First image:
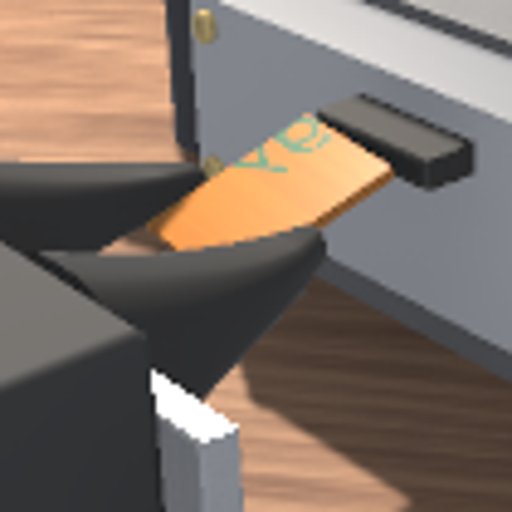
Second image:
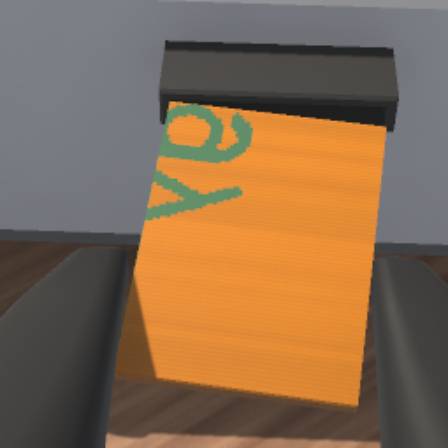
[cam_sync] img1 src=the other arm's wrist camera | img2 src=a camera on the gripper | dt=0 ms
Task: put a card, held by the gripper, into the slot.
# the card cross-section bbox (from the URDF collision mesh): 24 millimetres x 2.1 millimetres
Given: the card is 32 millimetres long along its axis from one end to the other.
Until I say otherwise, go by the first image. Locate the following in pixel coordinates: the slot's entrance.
[369, 150]
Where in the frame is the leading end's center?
[350, 144]
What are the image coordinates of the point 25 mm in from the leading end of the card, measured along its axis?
[221, 233]
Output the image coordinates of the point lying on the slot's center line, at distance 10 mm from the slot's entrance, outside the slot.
[318, 169]
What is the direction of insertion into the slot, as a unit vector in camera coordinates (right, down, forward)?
[0.84, -0.35, 0.42]
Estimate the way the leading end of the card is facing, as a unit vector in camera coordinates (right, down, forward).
[0.82, -0.56, 0.14]
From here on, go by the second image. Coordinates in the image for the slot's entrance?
[277, 112]
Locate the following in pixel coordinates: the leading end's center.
[277, 118]
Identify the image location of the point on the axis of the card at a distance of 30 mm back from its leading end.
[237, 374]
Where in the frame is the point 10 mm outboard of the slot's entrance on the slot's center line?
[277, 170]
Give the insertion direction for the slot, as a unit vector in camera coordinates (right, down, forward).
[0.03, -0.70, 0.72]
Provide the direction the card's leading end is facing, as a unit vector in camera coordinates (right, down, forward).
[0.15, -0.88, 0.44]
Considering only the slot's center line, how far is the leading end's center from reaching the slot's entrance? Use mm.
3 mm
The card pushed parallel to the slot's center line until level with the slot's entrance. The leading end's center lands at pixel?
[277, 98]
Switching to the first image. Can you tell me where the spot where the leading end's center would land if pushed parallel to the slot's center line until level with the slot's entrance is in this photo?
[368, 138]
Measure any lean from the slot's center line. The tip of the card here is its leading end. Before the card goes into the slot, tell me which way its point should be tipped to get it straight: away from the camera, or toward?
Away
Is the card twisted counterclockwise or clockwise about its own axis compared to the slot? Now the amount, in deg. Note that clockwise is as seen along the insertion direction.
0.0 degrees
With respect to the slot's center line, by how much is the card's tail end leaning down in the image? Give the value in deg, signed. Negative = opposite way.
13.1
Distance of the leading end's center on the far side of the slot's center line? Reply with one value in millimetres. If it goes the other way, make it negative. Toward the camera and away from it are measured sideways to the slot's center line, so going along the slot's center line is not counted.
-1
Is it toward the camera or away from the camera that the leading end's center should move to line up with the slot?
Away
